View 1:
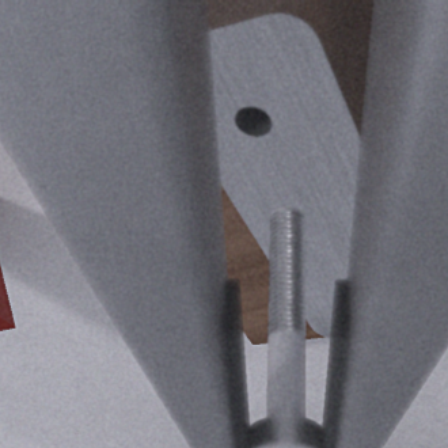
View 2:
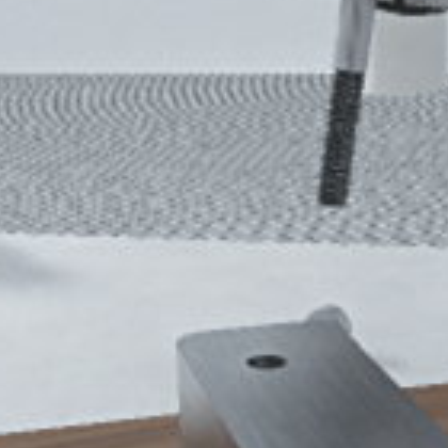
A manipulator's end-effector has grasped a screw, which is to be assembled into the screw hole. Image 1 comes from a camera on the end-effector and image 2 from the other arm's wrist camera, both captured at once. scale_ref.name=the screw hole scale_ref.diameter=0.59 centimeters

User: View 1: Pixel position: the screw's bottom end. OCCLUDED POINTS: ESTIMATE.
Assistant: (288, 218)
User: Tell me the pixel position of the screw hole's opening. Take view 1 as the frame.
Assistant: (253, 121)
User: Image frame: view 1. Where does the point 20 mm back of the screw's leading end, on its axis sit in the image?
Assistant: (286, 344)
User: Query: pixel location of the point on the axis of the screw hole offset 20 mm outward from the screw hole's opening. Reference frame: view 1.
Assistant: (230, 227)
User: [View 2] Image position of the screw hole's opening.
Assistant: (266, 362)
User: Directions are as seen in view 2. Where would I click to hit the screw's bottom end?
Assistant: (330, 204)
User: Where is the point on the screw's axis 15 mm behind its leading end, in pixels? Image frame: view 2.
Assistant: (344, 99)
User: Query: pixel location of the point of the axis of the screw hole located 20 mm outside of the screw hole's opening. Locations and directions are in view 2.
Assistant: (263, 226)
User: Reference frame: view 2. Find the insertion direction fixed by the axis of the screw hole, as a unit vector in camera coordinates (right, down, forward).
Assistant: [0.04, 0.96, 0.28]
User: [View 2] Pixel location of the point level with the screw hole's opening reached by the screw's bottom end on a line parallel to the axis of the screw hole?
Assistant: (331, 350)
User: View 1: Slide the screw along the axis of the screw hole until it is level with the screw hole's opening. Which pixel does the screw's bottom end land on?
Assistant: (311, 97)
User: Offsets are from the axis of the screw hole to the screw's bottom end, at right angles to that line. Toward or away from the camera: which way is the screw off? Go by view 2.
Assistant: Away from the camera
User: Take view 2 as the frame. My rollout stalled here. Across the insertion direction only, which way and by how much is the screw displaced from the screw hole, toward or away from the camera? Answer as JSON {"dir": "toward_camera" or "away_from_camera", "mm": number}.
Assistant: {"dir": "away_from_camera", "mm": 4.6}
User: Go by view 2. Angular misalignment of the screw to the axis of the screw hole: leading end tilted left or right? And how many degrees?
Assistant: 8° left
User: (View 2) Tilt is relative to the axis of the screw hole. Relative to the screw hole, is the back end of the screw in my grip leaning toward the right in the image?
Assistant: Yes
